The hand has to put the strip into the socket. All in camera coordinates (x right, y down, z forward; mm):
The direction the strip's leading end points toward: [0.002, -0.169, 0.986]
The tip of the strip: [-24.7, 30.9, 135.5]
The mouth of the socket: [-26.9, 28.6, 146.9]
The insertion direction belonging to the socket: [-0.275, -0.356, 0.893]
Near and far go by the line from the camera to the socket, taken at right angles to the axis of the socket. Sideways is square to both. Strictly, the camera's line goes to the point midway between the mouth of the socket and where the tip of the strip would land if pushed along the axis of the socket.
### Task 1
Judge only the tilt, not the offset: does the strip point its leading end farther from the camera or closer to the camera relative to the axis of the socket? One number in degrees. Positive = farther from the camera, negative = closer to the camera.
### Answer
+14
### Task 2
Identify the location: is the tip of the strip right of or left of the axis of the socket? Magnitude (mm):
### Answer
left, 0.8 mm
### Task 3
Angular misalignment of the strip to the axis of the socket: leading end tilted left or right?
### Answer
right
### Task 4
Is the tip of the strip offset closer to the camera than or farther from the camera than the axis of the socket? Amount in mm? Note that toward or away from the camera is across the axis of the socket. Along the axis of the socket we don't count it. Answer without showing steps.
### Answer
closer, 2.2 mm
